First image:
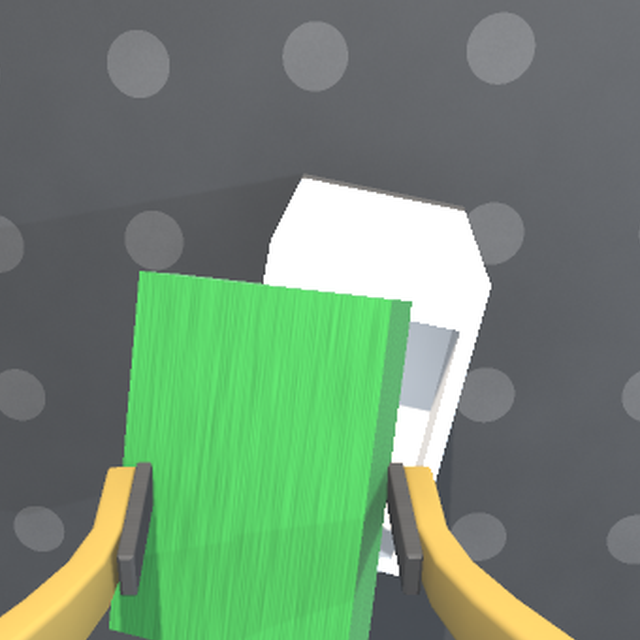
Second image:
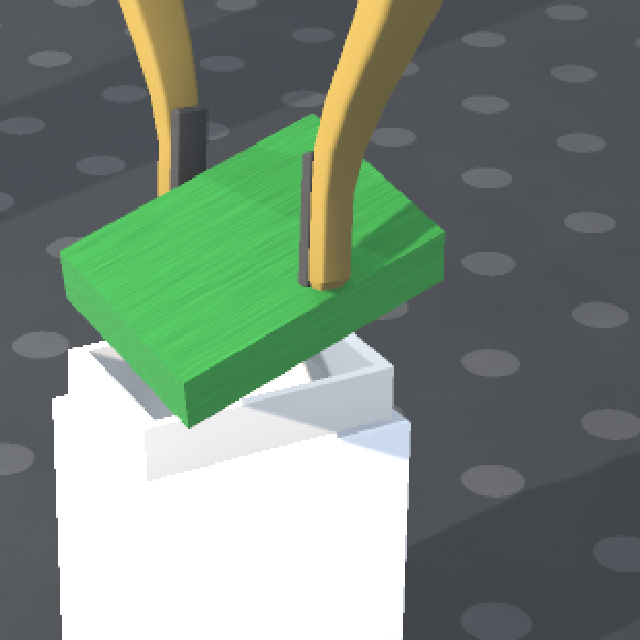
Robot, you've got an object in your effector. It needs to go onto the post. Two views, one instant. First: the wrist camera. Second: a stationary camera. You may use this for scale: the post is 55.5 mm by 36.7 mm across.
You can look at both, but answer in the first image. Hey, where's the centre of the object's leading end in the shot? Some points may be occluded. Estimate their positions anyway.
(270,464)
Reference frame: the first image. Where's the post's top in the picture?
(343,433)
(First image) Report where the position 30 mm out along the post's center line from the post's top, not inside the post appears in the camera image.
(335,507)
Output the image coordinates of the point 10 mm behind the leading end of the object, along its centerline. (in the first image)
(248,473)
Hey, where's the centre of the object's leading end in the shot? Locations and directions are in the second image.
(254,289)
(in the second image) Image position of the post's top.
(229,358)
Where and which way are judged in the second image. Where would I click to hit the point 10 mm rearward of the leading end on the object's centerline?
(252,254)
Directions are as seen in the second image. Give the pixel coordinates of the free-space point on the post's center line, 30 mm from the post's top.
(229,223)
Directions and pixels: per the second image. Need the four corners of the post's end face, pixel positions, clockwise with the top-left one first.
(67,349), (306,293), (394,366), (144,429)
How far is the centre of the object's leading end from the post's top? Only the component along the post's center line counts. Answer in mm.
21 mm
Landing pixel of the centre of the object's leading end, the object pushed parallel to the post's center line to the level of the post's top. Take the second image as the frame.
(254,384)
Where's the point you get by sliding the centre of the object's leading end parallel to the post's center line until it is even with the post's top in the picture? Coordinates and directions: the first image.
(282,417)
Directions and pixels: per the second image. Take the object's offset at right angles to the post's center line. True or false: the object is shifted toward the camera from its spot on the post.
True
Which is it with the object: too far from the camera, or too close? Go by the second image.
Too close to the camera, 11 mm.
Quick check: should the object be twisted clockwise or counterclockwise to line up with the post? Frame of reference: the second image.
clockwise
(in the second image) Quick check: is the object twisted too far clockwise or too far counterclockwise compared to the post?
counterclockwise
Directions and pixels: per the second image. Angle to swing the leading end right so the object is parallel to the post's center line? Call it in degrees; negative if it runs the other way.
-3
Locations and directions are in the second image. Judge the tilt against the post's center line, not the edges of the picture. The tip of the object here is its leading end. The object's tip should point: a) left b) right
a
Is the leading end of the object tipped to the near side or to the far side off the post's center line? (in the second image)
far side
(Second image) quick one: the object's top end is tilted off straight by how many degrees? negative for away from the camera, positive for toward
+21°
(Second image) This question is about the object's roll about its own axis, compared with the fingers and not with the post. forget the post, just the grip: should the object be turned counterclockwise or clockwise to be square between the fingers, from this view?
counterclockwise
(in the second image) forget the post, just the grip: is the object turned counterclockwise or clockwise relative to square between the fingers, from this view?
clockwise
